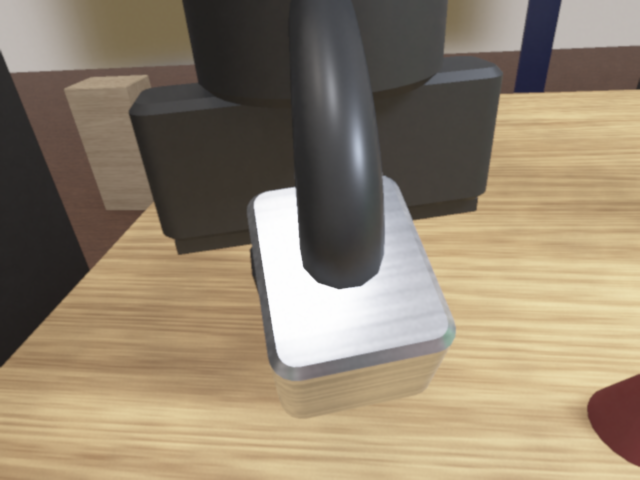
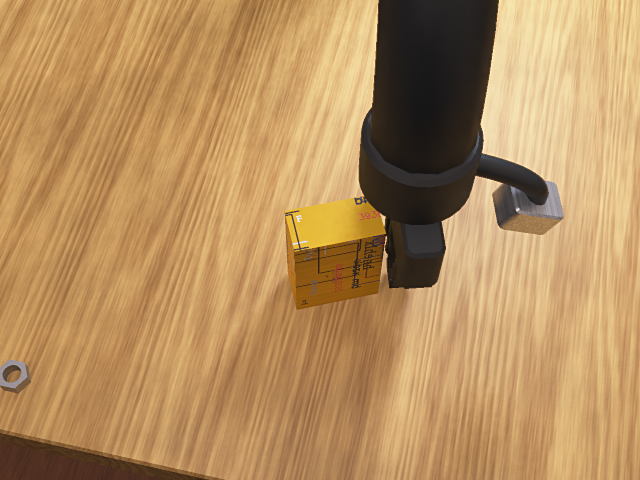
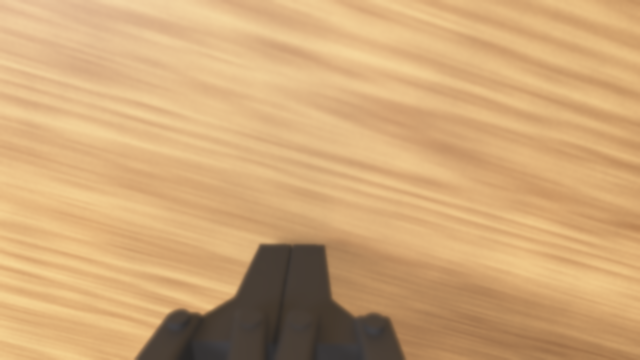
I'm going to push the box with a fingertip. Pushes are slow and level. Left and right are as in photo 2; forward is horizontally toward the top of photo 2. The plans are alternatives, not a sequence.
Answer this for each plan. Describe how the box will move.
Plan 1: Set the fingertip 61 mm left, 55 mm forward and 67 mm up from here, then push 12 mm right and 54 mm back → It starts to tip over.
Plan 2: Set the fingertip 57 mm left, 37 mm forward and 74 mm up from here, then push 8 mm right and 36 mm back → It starts to tip over.
